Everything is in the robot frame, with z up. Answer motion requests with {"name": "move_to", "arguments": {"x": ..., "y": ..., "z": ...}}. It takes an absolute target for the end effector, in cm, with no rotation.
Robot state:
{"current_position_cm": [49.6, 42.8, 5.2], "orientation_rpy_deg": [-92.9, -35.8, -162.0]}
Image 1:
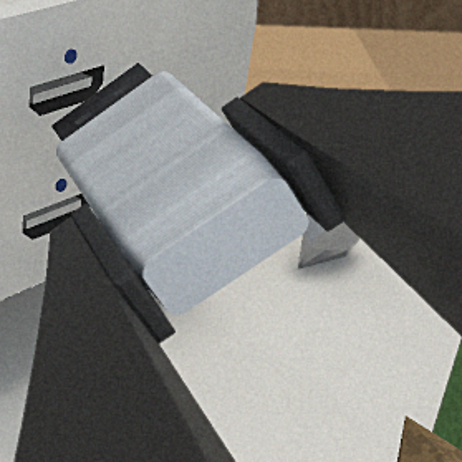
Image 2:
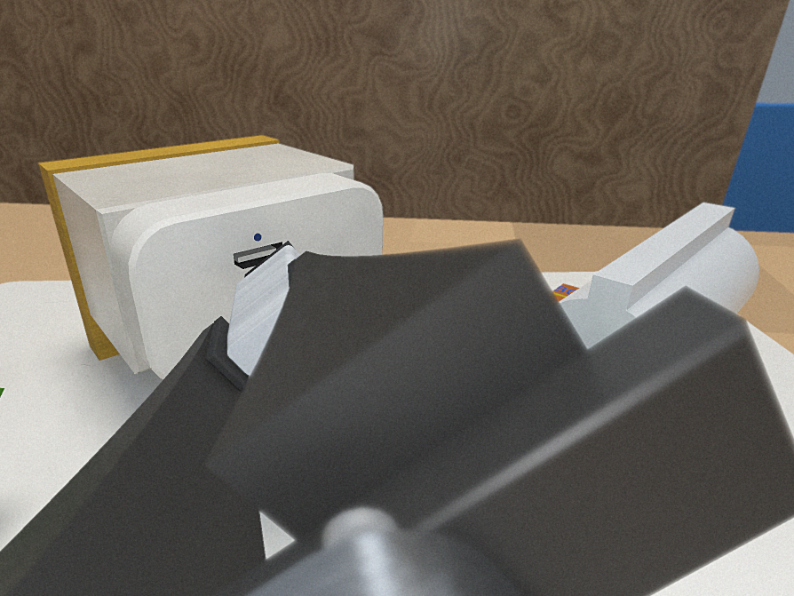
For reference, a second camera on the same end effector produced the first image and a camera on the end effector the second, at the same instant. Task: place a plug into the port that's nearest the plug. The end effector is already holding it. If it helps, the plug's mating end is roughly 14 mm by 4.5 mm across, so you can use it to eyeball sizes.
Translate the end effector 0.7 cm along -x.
{"name": "move_to", "arguments": {"x": 48.9, "y": 42.8, "z": 5.2}}
